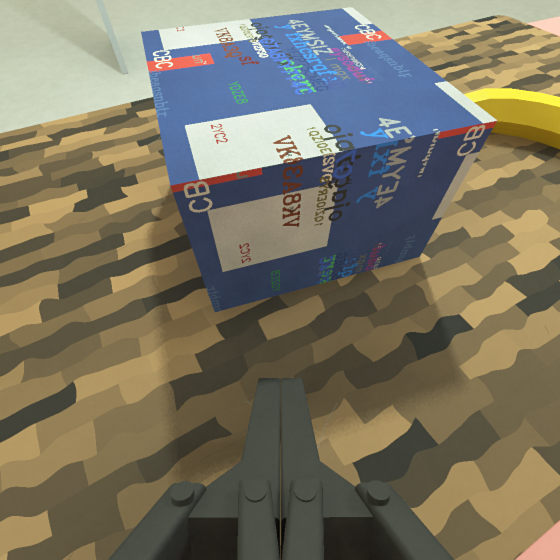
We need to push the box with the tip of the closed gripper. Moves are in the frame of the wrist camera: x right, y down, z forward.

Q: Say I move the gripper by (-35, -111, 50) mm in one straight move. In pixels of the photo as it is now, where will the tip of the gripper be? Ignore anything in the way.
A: (210, 142)

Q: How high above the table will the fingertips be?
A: 35 mm

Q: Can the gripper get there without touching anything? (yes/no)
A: no

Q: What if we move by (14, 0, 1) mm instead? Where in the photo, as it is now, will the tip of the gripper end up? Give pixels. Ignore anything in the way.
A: (321, 397)

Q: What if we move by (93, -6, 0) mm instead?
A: (546, 382)
